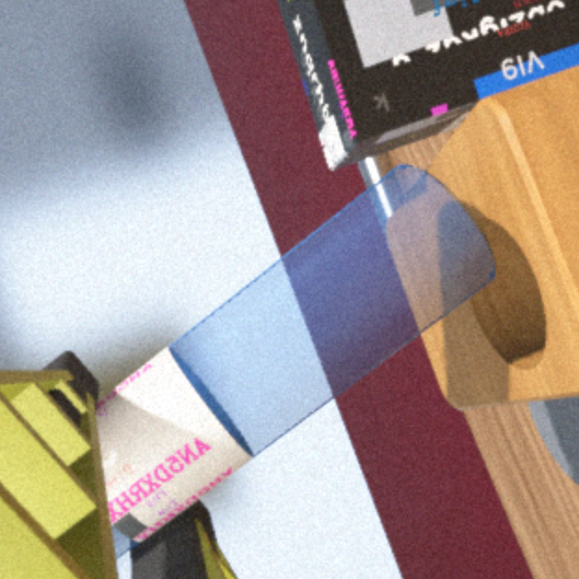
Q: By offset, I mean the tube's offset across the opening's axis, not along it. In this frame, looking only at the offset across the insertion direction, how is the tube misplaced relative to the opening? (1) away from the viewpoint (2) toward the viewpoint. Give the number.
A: 1
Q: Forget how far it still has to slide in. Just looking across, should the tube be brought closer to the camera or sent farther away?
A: closer
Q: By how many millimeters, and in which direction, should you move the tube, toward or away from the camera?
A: 1.7 mm toward the camera
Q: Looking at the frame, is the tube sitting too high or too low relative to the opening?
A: Too high
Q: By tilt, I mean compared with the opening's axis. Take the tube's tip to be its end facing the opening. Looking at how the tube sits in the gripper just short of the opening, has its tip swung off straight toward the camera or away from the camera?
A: Its tip has swung 4.5° toward the camera.
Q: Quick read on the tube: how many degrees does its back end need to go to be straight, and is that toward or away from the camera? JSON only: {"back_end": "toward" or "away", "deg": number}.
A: {"back_end": "toward", "deg": 4.5}
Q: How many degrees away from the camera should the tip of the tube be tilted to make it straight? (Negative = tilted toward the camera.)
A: 4.5°
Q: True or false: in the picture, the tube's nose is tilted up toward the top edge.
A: True
